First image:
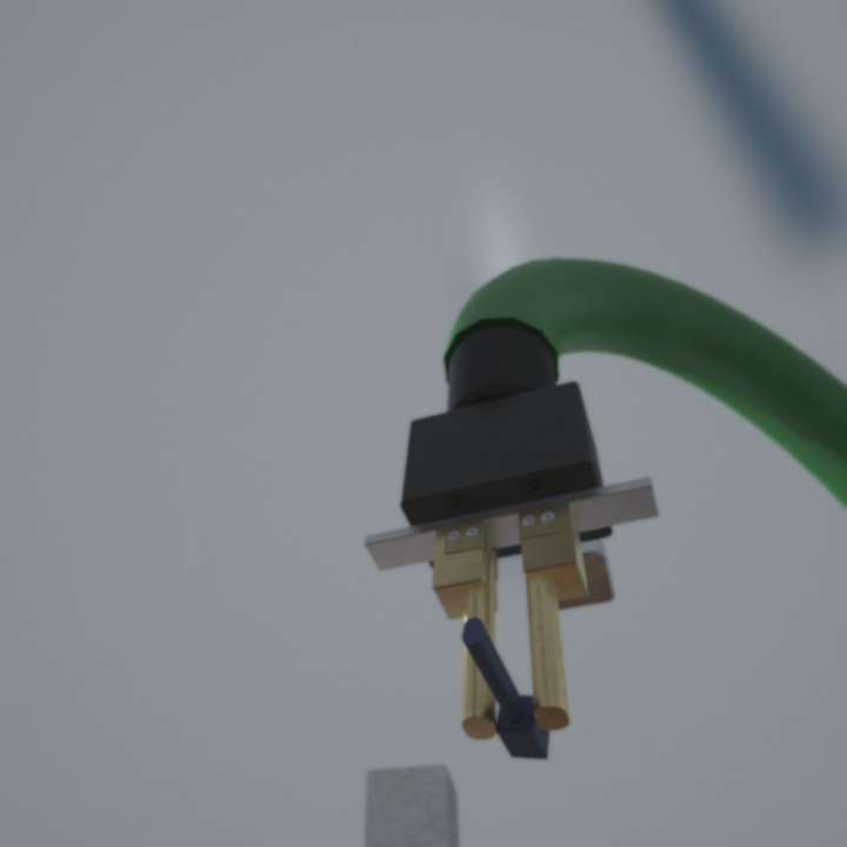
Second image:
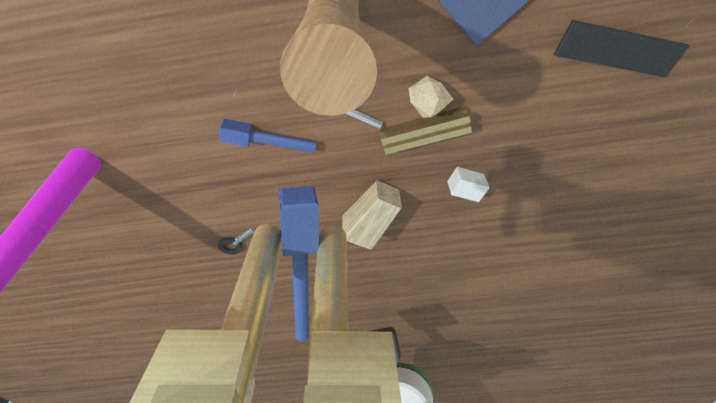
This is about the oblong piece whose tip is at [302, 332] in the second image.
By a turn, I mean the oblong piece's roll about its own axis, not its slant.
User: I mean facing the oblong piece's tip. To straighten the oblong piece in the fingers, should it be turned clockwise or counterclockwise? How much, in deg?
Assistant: counterclockwise, 10.1°
